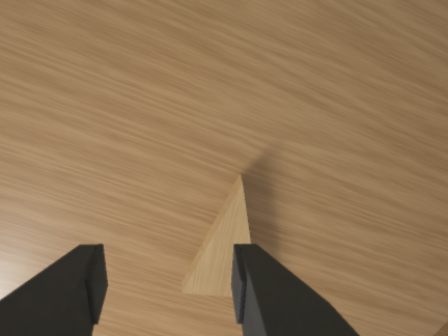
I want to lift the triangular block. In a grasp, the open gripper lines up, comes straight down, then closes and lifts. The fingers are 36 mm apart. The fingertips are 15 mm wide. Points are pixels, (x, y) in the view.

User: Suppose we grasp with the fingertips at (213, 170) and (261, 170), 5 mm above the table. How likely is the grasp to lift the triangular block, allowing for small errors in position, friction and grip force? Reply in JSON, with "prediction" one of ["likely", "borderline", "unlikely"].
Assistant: {"prediction": "borderline"}
